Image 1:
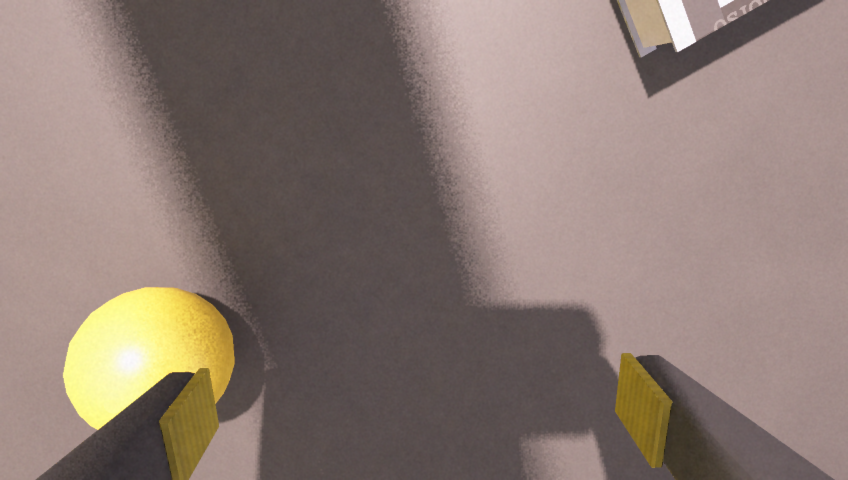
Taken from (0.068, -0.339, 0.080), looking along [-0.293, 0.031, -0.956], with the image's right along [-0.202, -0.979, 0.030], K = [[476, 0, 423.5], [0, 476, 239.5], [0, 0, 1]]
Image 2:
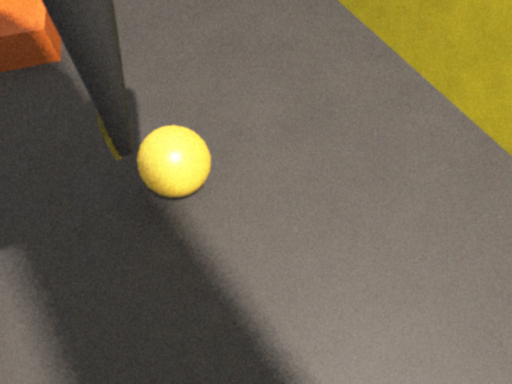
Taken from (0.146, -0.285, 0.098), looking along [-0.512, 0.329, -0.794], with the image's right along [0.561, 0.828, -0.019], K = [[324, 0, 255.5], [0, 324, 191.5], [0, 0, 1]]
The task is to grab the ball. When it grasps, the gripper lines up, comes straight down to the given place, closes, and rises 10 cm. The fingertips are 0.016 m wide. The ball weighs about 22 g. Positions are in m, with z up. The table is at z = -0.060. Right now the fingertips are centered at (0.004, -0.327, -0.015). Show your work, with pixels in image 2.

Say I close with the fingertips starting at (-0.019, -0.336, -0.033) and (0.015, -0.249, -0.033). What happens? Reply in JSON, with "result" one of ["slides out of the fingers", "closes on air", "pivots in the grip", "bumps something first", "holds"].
Open fingertips: (6, 182) and (181, 152)
Their height above the table: 0.027 m
Way in: a finger hits the ball at (177, 135).
Answer: {"result": "bumps something first"}
